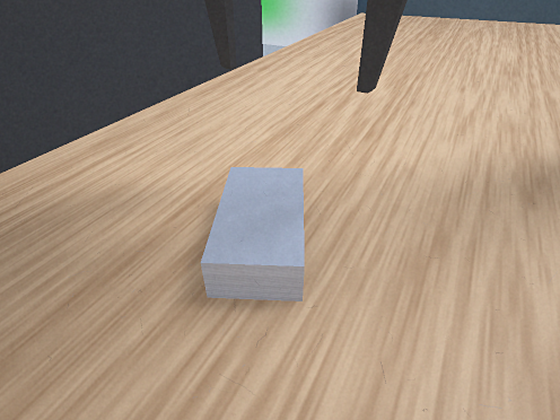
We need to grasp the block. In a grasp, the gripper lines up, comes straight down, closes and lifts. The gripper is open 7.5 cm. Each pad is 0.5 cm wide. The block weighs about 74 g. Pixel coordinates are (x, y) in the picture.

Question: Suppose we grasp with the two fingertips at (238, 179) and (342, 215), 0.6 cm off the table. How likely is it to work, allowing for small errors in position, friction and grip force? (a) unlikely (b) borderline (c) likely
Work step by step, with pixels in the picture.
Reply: Way in: clear.
The fingers overlap it by 1.7 cm from their tips.
They meet a corner or a slope.
That's too steep for friction to hold.
Answer: a
